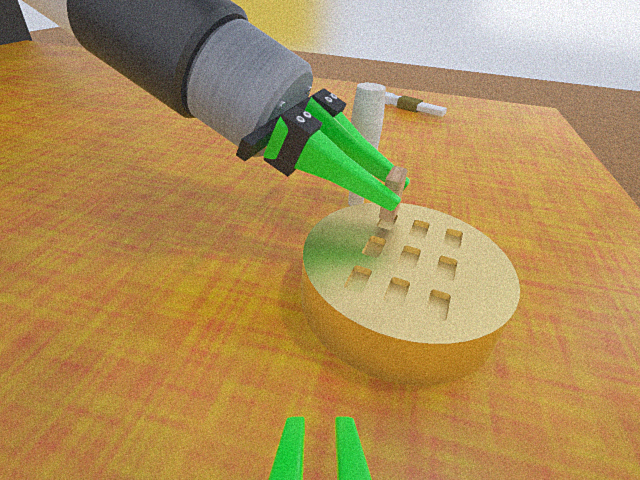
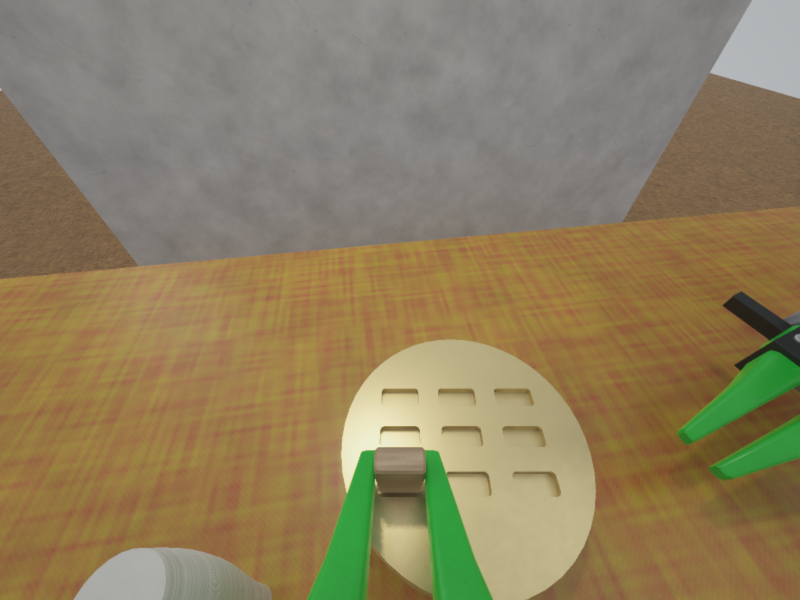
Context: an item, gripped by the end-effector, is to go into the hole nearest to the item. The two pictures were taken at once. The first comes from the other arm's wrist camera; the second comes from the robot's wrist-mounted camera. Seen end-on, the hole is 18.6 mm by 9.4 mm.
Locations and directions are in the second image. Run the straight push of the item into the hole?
Yes. It's lined up and straight, so push it straight in.
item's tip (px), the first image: (388,213)
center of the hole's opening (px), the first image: (387,220)
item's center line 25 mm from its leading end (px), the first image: (396,176)
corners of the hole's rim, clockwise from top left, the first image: (384,211), (398,214), (391,230), (375,226)
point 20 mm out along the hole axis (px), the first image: (393,191)
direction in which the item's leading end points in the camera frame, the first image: [-0.06, 0.80, 0.60]
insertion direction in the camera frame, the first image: [-0.06, 0.80, 0.60]
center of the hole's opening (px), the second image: (399,483)
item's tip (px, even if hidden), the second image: (399,480)
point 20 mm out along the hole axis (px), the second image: (399,469)
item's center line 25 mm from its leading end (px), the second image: (399,461)
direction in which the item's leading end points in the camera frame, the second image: [0.00, 0.69, 0.73]
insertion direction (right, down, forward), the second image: [0.00, 0.69, 0.73]
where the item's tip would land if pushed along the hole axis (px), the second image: (399,483)
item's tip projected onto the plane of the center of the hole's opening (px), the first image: (387,220)
